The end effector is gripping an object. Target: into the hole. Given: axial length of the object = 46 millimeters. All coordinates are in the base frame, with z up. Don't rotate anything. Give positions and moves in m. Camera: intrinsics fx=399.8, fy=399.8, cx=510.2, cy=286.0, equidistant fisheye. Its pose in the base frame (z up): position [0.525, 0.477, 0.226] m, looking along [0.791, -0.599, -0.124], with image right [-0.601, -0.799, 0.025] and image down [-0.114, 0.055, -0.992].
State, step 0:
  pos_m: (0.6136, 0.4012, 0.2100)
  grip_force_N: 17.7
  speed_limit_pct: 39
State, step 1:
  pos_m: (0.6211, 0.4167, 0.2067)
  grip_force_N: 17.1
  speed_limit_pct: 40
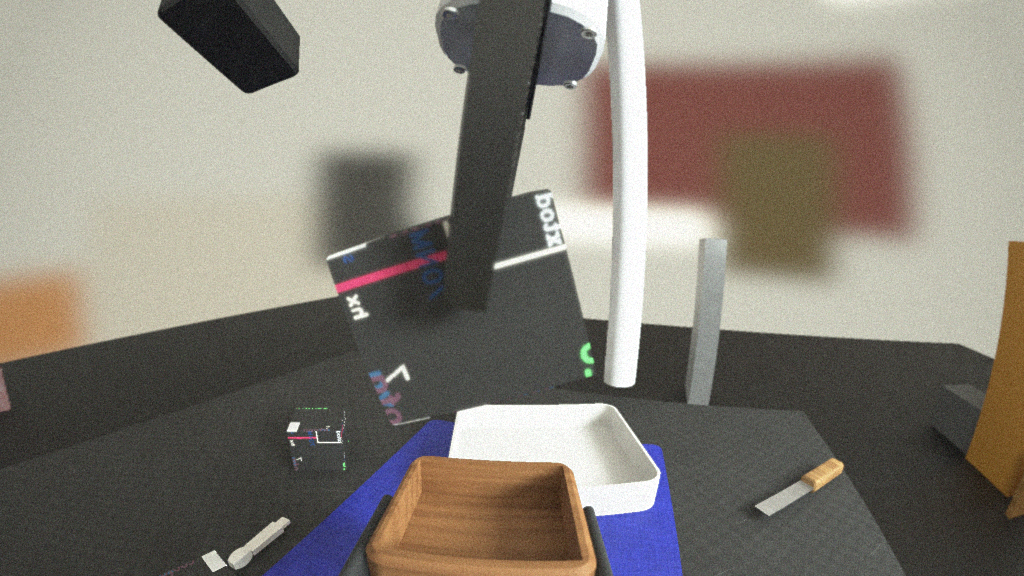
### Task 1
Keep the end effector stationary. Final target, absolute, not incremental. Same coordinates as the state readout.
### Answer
(0.6211, 0.4167, 0.2067)
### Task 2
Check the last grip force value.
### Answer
17.1 N
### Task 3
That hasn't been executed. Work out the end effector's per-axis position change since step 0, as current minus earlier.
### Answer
(0.0075, 0.0155, -0.0033)
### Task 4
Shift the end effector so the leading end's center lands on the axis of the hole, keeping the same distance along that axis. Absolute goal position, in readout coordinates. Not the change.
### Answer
(0.6177, 0.4206, 0.2070)
